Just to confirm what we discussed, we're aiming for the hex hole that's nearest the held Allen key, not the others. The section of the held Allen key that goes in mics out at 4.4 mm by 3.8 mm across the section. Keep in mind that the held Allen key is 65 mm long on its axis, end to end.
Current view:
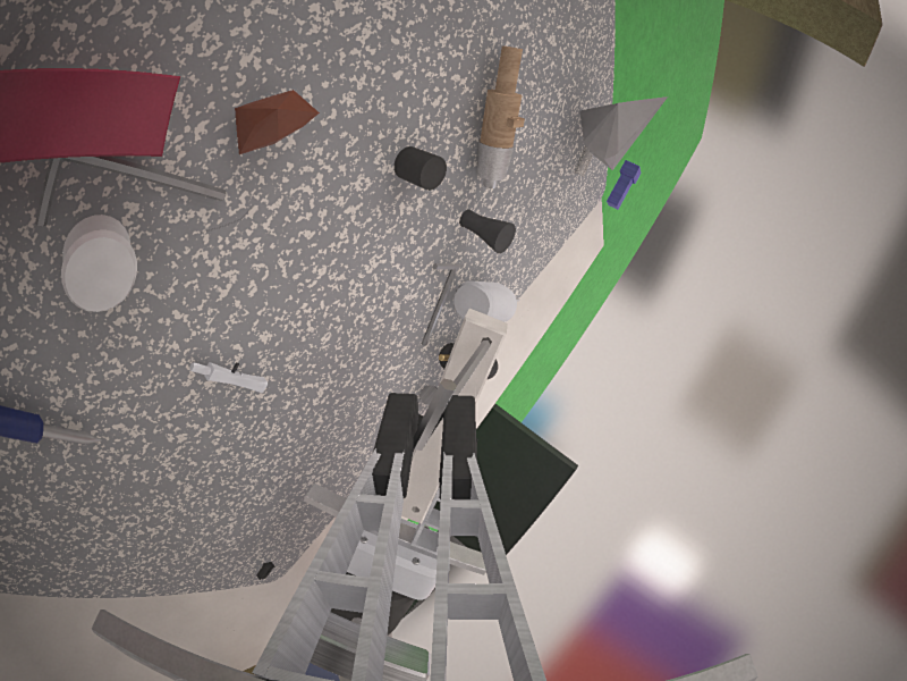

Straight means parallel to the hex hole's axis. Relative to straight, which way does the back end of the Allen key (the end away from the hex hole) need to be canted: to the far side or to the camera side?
Camera side
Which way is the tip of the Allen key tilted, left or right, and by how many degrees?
Right, 10 degrees
